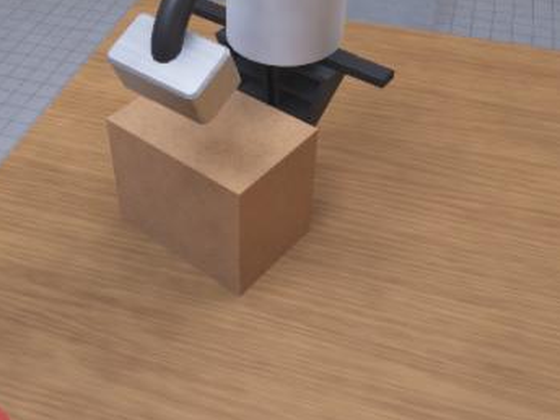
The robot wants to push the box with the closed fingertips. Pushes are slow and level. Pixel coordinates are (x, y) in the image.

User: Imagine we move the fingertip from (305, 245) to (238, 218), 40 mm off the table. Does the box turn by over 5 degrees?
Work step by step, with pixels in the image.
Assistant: In the image, it goes mostly left.
The center of mass is at (212, 176).
The push's line passes below the center of mass.
Pushing left, below the center of mass, turns it clockwise.
Answer: Yes
